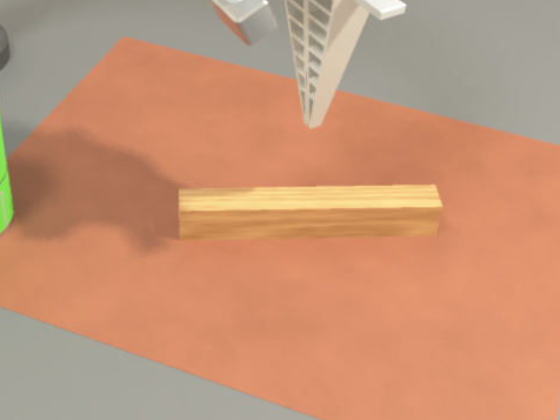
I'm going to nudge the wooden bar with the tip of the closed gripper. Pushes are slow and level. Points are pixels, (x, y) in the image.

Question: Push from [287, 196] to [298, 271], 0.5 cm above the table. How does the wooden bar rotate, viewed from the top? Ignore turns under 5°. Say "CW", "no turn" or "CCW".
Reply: CCW
